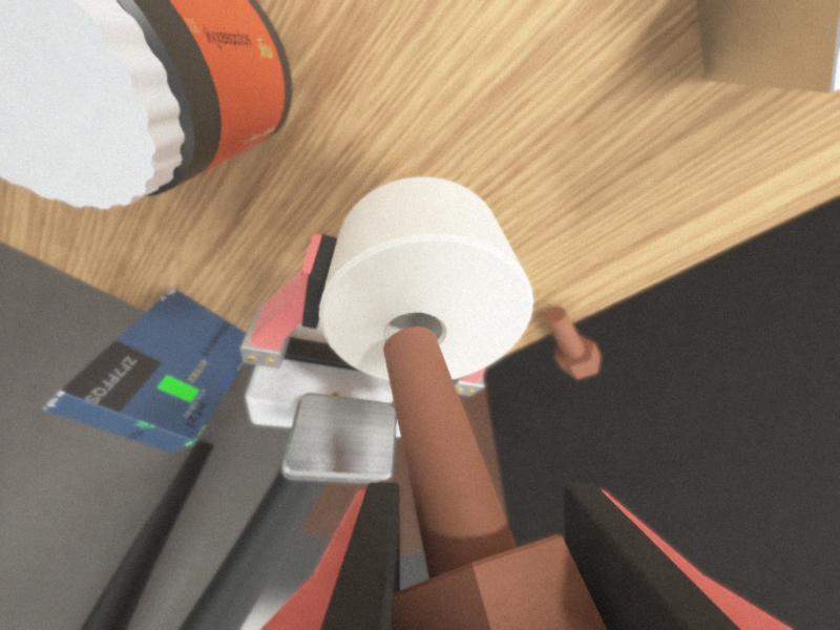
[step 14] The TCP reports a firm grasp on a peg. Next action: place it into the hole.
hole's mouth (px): (415, 334)
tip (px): (410, 345)
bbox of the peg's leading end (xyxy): [383, 326, 436, 362]
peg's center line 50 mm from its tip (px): (471, 555)
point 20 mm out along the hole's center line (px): (418, 390)
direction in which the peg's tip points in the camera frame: [-0.24, -0.68, 0.70]
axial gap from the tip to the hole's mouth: 6.1 mm
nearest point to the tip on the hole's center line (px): (416, 349)
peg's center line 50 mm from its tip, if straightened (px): (421, 566)
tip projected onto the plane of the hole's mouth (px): (409, 330)

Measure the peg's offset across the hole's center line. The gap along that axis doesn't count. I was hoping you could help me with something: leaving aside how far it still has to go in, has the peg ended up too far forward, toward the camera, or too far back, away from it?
forward

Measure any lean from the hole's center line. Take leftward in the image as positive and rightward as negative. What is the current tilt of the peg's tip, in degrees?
10.5°

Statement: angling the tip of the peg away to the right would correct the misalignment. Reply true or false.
true
